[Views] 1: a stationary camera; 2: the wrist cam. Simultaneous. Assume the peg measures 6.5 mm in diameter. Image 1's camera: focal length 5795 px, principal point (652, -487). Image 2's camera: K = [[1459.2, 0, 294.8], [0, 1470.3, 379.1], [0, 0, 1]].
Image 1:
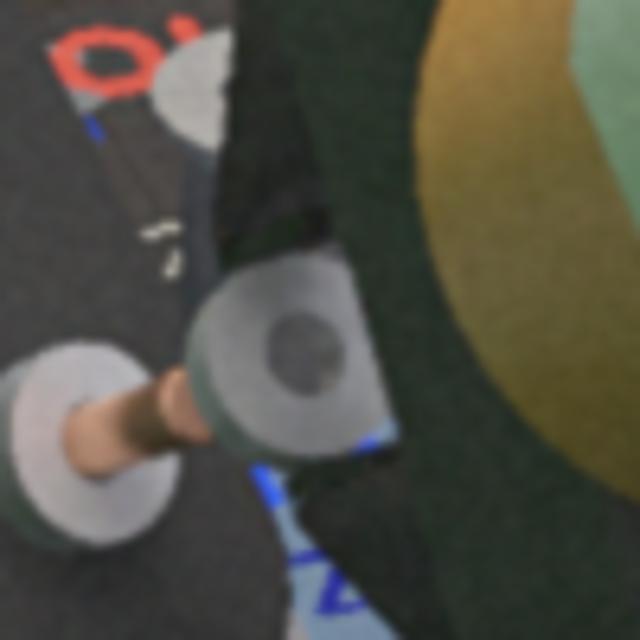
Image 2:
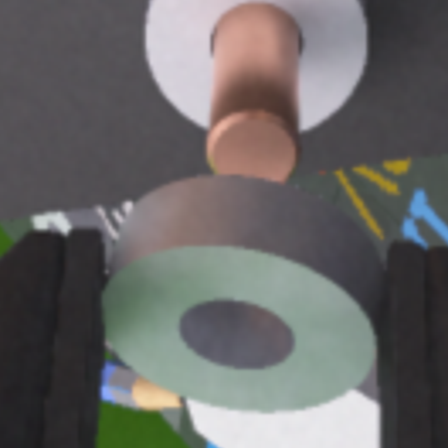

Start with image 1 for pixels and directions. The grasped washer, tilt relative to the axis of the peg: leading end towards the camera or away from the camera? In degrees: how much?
13.9 degrees away
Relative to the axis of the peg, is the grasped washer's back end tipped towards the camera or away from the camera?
towards
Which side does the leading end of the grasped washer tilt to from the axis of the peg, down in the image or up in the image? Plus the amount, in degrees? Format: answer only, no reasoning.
8.5 degrees down
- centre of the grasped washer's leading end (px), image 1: (282, 373)
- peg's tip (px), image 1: (197, 404)
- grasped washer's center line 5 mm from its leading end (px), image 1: (303, 356)
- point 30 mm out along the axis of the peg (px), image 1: (415, 326)
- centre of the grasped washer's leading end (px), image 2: (250, 263)
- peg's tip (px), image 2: (254, 155)
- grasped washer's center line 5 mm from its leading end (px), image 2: (238, 328)
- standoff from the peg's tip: 12.1 mm
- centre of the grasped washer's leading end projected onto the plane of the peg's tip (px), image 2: (253, 155)
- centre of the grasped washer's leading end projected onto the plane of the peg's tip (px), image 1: (196, 404)
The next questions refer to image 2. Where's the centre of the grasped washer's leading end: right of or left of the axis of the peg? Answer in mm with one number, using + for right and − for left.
0.0
